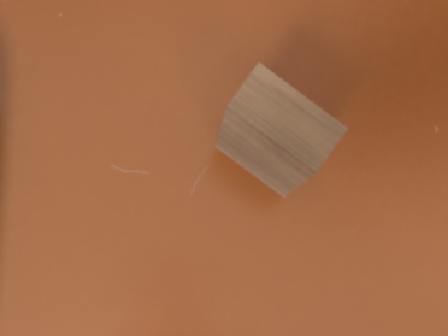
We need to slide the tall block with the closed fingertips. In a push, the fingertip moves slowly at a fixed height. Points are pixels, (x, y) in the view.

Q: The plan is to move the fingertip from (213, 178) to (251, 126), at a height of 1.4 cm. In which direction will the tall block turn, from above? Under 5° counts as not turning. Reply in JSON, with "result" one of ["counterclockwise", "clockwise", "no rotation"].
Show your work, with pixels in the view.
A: In the view, it goes mostly up.
The center of mass is at (273, 138). Projected to the push's height, it's at (267, 147).
The push's line passes left of the center of mass.
Pushing up, left of the center of mass, turns it clockwise.
Answer: {"result": "clockwise"}
